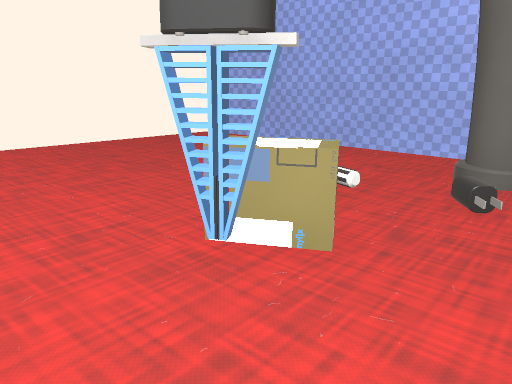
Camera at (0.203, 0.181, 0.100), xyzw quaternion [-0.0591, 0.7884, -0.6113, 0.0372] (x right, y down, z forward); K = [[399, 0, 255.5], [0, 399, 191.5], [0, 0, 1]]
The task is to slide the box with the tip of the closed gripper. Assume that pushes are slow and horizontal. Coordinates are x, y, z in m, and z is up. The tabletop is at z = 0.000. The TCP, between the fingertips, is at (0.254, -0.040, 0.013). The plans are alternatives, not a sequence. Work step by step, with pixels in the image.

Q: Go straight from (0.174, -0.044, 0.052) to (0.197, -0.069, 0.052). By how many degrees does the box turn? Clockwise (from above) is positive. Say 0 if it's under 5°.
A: Center of mass: (273, 188)
Path: (360, 178) to (318, 168)
Looking along the push, its line passes 0.010 m right of the center of mass.
Pushing on the right turns it counterclockwise.
Answer: -13

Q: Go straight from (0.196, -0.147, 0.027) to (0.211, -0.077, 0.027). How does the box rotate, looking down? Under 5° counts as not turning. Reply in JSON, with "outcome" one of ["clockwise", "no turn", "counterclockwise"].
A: Center of mass: (273, 188)
Path: (317, 180) to (296, 202)
Looking along the push, its line passes 0.018 m left of the center of mass.
Pushing on the left turns it clockwise.
Answer: {"outcome": "clockwise"}

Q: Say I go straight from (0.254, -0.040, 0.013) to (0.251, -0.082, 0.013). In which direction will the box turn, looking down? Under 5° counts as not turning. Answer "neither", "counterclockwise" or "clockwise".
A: Center of mass: (273, 188)
Path: (219, 237) to (238, 216)
Looking along the push, its line passes 0.023 m left of the center of mass.
Pushing on the left turns it clockwise.
Answer: clockwise

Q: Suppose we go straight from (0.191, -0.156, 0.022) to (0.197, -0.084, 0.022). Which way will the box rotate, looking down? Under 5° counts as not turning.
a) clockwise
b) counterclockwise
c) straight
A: Center of mass: (273, 188)
Path: (322, 184) to (316, 207)
Looking along the push, its line passes 0.030 m left of the center of mass.
Pushing on the left turns it clockwise.
Answer: a

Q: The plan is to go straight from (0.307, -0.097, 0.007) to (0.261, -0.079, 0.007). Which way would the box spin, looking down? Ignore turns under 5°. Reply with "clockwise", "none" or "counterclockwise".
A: Center of mass: (273, 188)
Path: (168, 214) to (223, 226)
Looking along the push, its line passes 0.021 m right of the center of mass.
Pushing on the right turns it counterclockwise.
Answer: counterclockwise

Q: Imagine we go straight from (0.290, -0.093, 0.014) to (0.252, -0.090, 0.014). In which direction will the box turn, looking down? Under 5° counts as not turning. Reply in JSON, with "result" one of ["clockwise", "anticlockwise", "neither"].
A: Center of mass: (273, 188)
Path: (188, 207) to (238, 211)
The line of the push goes through the center of mass.
That leaves almost no lever to turn it.
Answer: {"result": "neither"}

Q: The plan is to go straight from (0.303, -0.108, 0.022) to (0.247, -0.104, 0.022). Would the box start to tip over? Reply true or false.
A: Center of mass: (273, 188)
Path: (178, 191) to (248, 196)
The push is 0.022 m up, and the edge of the base is 0.044 m past the center of mass.
Tipping takes table friction over about 2.0, and most tables have less.
Answer: false
